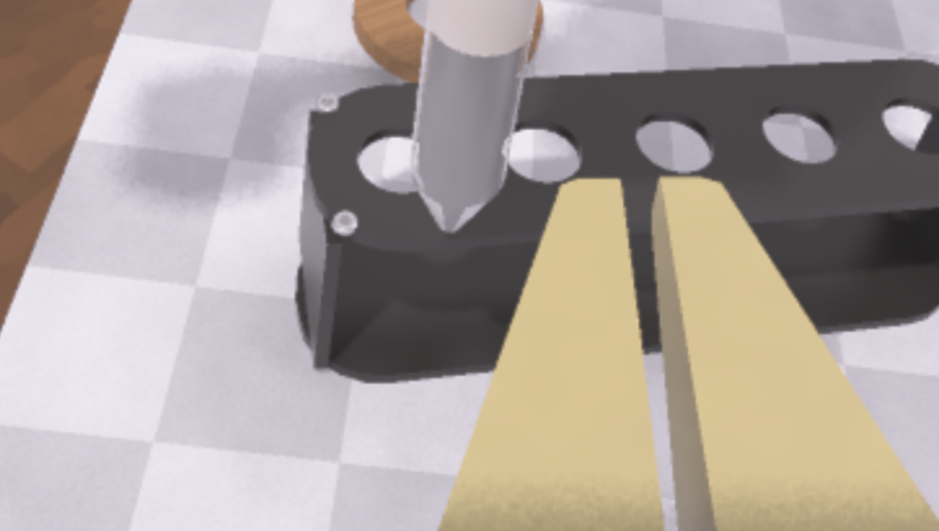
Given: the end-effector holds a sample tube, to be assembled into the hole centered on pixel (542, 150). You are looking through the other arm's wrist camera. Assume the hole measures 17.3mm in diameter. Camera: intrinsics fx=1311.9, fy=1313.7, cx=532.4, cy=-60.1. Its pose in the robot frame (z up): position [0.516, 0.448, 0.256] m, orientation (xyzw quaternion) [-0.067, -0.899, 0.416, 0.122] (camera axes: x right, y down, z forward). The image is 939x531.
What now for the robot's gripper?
Move the sample tube 15 mm right and 38 mm away from the camera. Then slide it straight in.
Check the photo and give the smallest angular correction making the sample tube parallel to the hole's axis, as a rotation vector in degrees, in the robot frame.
[0, -2, 0]
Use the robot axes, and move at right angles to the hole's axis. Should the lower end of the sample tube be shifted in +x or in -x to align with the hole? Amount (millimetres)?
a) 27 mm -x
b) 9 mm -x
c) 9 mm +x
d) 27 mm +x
a
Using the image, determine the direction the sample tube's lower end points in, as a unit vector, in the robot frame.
[-0.03, 0.00, -1.00]
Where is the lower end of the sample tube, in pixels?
(449, 222)
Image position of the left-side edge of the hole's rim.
(502, 140)
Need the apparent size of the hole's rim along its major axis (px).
82
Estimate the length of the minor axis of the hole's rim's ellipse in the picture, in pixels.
61
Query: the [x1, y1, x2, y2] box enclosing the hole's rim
[501, 119, 581, 182]
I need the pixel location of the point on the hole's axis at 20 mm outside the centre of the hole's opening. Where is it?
(558, 84)
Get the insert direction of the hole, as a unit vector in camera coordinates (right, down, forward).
[-0.16, 0.76, 0.62]
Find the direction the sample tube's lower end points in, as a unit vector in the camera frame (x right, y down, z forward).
[-0.14, 0.76, 0.63]
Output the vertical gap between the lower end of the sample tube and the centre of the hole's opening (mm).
17
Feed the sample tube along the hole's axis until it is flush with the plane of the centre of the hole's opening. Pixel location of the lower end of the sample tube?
(438, 278)
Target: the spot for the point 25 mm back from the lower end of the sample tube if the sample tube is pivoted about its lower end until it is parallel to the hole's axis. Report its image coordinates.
(467, 130)
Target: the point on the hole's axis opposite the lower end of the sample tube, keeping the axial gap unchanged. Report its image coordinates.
(555, 95)
